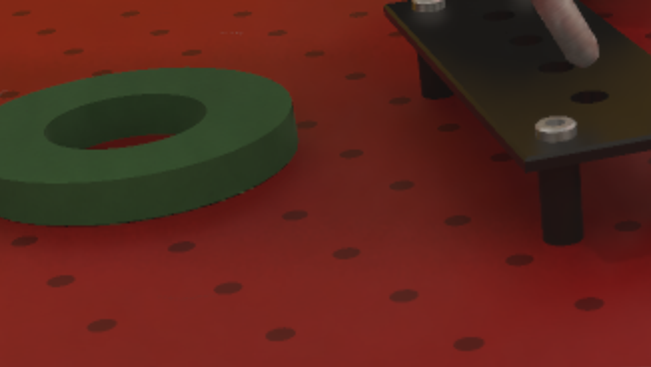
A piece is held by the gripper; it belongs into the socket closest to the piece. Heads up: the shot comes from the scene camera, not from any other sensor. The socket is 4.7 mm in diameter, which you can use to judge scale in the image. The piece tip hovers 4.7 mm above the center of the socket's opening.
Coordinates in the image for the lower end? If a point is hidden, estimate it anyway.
(588, 61)
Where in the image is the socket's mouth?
(589, 97)
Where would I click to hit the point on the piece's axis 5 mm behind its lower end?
(567, 26)
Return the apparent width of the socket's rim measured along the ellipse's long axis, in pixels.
39
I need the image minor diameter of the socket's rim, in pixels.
13
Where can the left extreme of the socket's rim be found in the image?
(569, 98)
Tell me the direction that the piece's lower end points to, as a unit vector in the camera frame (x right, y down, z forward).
[0.51, 0.65, 0.56]
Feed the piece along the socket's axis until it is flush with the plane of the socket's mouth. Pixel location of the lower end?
(591, 100)
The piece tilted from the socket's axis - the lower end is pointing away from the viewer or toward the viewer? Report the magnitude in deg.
6° away
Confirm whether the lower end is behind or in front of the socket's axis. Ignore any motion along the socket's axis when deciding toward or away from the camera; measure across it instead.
in front
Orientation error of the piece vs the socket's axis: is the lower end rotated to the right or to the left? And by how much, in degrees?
27° right
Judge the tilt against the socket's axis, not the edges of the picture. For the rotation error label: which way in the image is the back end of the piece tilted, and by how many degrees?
Left, 27°
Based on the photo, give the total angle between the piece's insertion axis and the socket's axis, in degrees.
28
